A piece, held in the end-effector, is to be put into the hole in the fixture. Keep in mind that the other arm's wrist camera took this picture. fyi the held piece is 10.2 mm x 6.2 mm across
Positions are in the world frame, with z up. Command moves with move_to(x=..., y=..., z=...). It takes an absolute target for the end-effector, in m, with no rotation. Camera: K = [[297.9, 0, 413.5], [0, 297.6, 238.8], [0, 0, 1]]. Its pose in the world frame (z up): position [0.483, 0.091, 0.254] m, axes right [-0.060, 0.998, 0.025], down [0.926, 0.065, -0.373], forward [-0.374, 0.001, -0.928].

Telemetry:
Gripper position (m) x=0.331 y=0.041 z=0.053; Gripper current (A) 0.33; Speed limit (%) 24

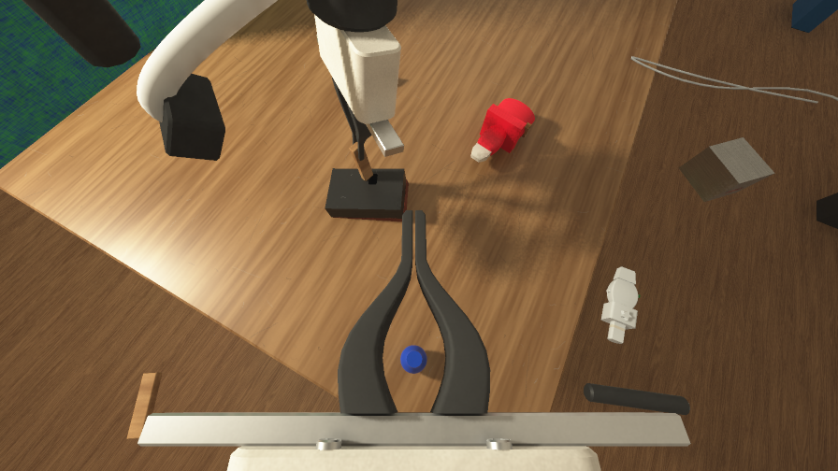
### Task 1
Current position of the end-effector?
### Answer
x=0.331 y=0.041 z=0.053
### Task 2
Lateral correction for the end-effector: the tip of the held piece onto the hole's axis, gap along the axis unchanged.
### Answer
move_to(x=0.334, y=0.046, z=0.054)
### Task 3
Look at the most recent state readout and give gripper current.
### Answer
0.33 A
